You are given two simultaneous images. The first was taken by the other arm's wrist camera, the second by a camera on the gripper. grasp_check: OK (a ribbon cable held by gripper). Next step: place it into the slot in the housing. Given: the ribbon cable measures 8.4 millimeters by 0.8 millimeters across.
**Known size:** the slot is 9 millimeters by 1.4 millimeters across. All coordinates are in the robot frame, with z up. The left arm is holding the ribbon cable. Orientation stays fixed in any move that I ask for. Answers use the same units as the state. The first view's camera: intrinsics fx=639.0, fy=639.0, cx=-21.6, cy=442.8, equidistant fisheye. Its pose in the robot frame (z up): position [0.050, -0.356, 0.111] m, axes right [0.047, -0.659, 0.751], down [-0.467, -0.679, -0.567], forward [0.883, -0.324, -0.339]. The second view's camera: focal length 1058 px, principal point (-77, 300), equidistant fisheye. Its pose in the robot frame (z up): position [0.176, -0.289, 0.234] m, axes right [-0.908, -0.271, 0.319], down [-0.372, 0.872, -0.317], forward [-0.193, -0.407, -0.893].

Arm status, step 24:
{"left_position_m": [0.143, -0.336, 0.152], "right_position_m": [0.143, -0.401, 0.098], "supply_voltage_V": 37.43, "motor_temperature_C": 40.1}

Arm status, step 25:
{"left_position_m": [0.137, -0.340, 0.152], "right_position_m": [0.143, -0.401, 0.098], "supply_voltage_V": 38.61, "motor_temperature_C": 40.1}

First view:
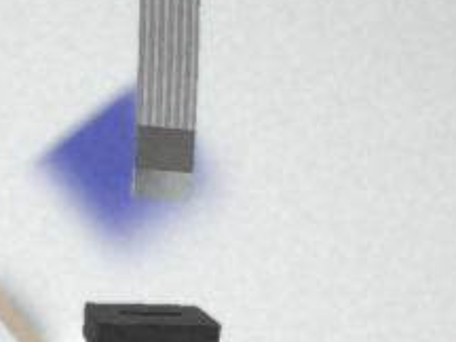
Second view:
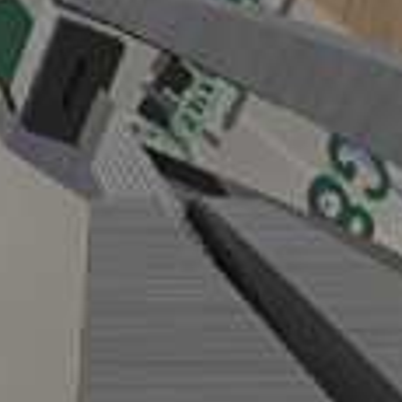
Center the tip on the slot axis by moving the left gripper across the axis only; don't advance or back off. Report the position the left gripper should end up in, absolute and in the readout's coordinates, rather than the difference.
[0.137, -0.340, 0.152]
